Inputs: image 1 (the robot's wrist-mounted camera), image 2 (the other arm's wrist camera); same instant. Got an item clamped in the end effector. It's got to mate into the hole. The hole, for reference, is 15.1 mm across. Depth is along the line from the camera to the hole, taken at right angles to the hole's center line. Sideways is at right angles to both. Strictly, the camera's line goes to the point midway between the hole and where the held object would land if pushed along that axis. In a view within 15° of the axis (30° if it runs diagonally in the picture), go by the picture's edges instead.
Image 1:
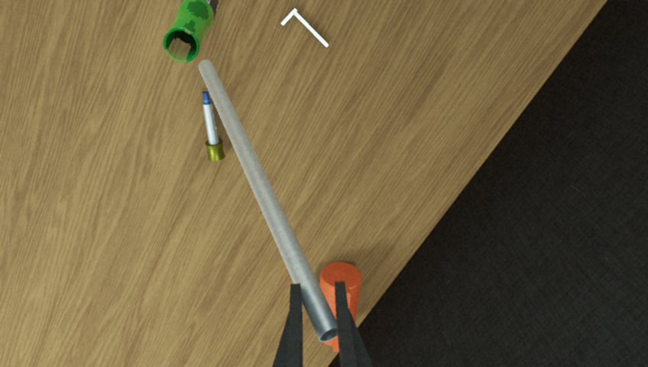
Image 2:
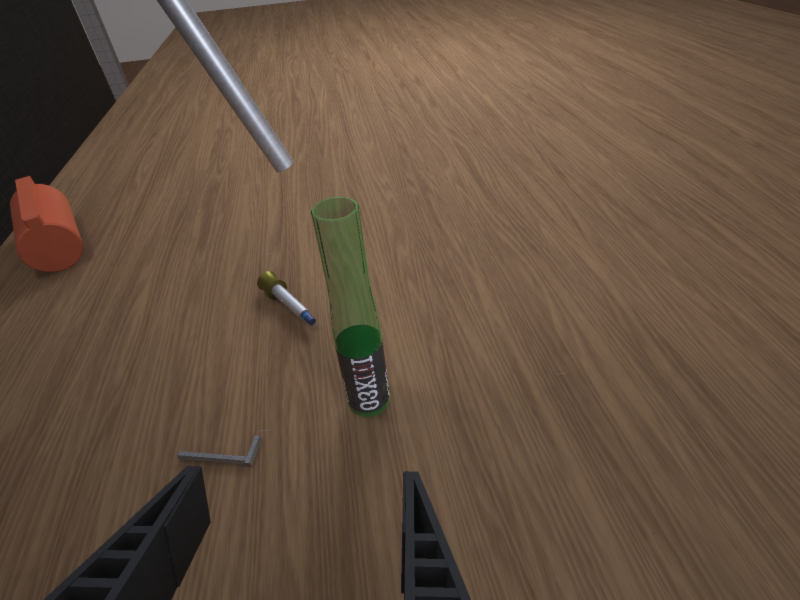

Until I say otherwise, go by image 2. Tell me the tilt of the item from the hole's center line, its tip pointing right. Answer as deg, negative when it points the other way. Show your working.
Tip at (285, 166)
30 mm back along its center line: (227, 81)
If it were straight, that would be at (262, 70)
The difference has a component of 37.6 px left
At about 3.46 px/mm, that's 37.6 / 3.46 = 10.9 mm
Its back end leans asin(10.9 / 30) = 21° that way, so its tip points right
Answer: 21

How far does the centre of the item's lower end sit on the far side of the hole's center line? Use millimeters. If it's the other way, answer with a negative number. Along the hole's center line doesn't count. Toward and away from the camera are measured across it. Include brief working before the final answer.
Image 2: tip at (285, 166), hole at (334, 208)
Image 1: tip at (205, 66), hole at (181, 45)
Let g be the gap along the axis, d the offset away from image 2's camera, and s the offset to the right in image 2
s ≈ -13.9 mm
In image 2 it looks 16.0 mm out along the axis: 0.87 g + 0.49 d + 0.02 s = 16.0
In image 1 it looks 3.1 mm out along the axis: 0.3 g + 0.95 d + 0.12 s = 3.1
Solving: g = 19.3 mm, d = -1.1 mm
Answer: -1.1

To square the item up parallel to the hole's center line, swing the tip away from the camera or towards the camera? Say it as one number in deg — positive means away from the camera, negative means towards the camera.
6

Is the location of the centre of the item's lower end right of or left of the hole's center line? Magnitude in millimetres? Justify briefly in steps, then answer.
Tip at (285, 166), hole at (334, 208)
Gap along the axis ≈ 19.3 mm
Pushed straight in, it lands at (296, 216)
Its miss has a component of 38.8 px left
Scale that way ≈ 2.78 px/mm
Offset = 38.8 / 2.78 = 14.0 mm
Answer: 14.0 mm left
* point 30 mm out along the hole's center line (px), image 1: (172, 63)
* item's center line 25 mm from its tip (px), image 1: (219, 95)
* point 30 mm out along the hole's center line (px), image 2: (320, 127)
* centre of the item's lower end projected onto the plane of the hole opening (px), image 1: (209, 54)

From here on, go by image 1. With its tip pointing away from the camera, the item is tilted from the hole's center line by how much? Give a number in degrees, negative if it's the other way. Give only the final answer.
-5

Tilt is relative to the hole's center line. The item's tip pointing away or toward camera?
toward
